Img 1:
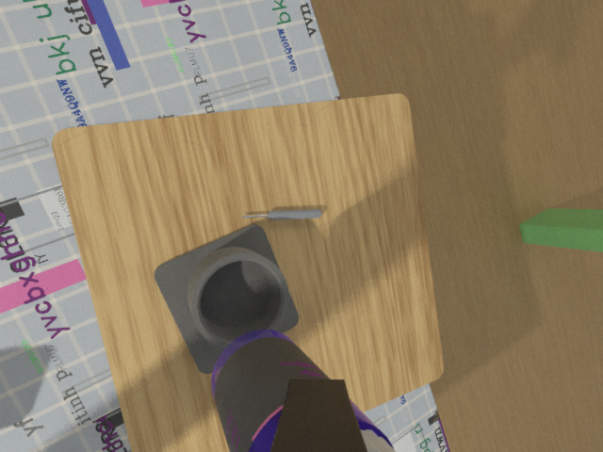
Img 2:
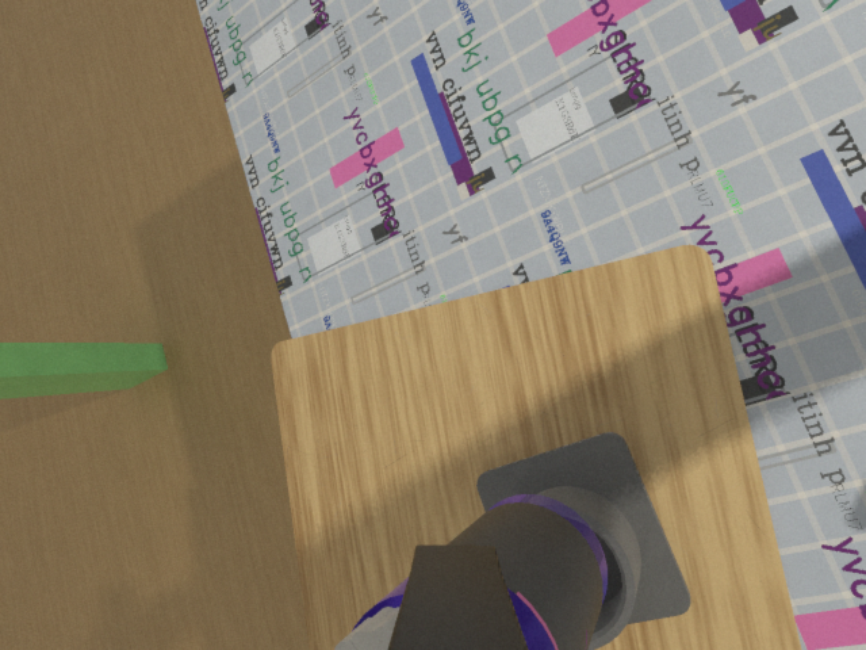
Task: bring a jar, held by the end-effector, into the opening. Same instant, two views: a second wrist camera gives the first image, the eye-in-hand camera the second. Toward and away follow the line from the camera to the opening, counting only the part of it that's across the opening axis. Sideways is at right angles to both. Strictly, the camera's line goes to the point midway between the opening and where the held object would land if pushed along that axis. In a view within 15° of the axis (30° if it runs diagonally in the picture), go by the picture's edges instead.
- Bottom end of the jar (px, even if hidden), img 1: (258, 374)
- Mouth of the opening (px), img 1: (242, 301)
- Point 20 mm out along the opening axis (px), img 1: (249, 309)
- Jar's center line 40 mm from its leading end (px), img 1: (279, 410)
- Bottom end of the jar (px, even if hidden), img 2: (537, 561)
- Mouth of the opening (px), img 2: (559, 577)
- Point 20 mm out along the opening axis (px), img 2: (549, 594)
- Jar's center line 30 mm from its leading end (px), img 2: (516, 593)
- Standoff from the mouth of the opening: 55.5 mm
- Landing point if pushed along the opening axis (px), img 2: (566, 520)
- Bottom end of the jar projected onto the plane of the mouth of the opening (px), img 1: (238, 340)
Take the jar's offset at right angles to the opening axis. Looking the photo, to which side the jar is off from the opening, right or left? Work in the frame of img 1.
Left
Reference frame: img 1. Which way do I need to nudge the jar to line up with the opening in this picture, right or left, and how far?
Right, 3.5 mm
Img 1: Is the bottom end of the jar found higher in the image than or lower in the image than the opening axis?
Lower
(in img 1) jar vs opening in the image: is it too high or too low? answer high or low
low
